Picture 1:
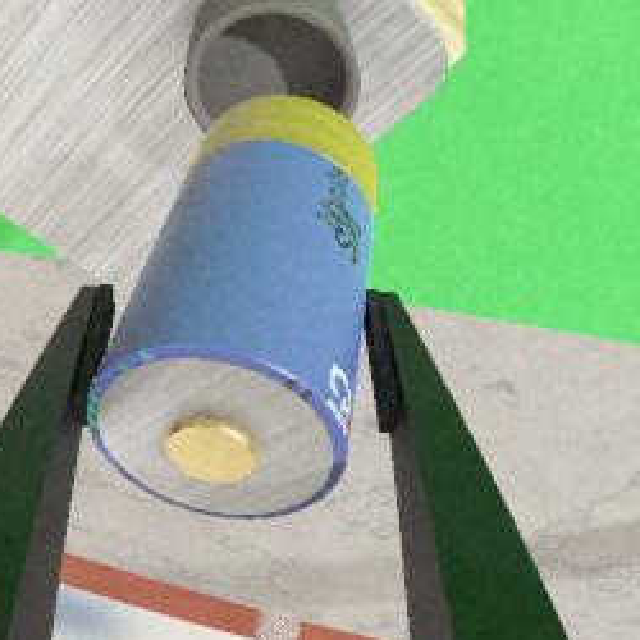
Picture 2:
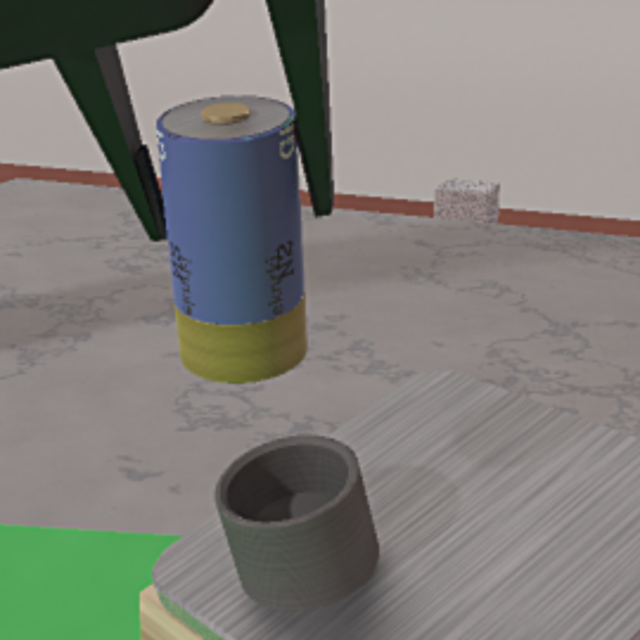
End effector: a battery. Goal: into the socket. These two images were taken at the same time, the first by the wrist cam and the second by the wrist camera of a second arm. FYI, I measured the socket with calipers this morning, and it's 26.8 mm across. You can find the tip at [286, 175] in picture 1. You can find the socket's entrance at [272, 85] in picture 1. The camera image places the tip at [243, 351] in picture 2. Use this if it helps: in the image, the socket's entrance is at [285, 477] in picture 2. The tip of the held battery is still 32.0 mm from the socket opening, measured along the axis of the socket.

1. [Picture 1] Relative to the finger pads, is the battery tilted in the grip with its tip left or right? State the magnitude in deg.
10° right
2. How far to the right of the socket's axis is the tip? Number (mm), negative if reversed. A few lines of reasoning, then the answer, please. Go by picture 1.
Tip at [286, 175], socket at [272, 85]
Gap along the axis ≈ 32.0 mm
Pushed straight in, it lands at [279, 86]
Its miss has a component of 7.3 px right
Scale that way ≈ 5.64 px/mm
Offset = 7.3 / 5.64 = 1.3 mm
So: 1.3
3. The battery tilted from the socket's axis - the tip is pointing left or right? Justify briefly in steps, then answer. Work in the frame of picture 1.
Tip at [286, 175]
50 mm back along its center line: [212, 445]
If it were straight, that would be at [303, 445]
The difference has a component of 91.5 px left
At about 10.44 px/mm, that's 91.5 / 10.44 = 8.8 mm
Its tail end leans asin(8.8 / 50) = 10° that way, so its tip points right
So: Right
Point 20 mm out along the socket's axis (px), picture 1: [275, 136]
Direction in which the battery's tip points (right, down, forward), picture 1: [0.20, -0.72, 0.66]
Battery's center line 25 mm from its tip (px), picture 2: [235, 239]
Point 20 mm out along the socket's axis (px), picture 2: [263, 399]
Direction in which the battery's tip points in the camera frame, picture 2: [0.05, 0.90, 0.43]
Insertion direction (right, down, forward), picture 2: [0.23, 0.88, 0.42]
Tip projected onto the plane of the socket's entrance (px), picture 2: [280, 478]
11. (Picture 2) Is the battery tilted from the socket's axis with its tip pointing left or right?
Left
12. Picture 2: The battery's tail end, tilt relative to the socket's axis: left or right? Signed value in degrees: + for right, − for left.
10
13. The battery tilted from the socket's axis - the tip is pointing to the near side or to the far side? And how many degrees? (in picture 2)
2° to the far side
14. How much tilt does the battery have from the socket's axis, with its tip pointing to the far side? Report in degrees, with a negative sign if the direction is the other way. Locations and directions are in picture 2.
2
